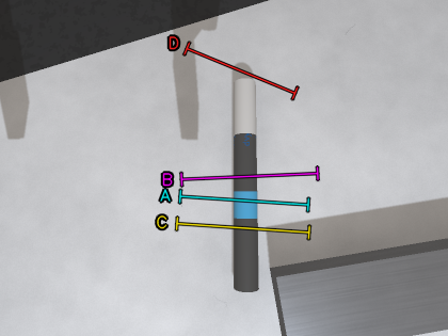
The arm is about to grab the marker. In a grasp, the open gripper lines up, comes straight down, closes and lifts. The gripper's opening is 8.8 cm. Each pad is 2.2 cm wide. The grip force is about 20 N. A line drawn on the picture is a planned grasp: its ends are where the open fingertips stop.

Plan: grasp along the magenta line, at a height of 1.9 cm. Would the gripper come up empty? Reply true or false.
true
